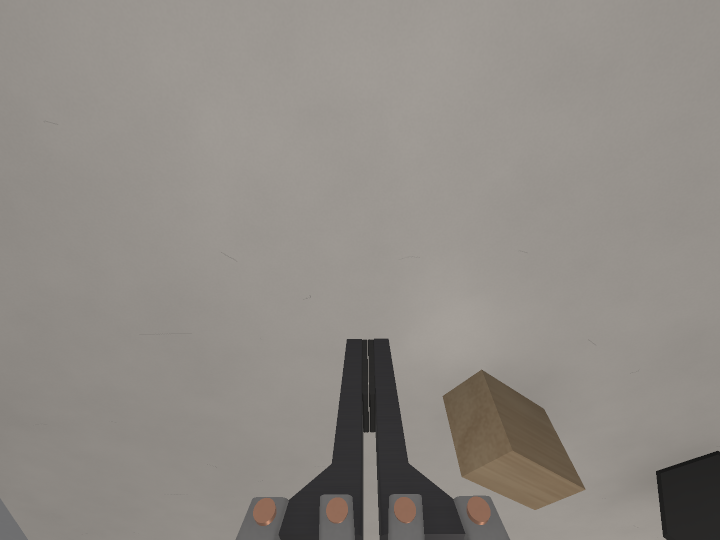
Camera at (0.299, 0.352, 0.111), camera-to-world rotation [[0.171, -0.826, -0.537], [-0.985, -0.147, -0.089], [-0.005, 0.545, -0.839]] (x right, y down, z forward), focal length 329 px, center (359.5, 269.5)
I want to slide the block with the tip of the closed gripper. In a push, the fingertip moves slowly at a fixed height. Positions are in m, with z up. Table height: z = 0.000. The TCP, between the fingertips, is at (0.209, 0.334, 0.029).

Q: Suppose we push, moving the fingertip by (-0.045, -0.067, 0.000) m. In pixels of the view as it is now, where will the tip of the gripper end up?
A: (496, 445)

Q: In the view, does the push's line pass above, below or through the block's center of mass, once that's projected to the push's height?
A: Through it

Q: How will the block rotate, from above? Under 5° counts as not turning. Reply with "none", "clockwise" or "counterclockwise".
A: none
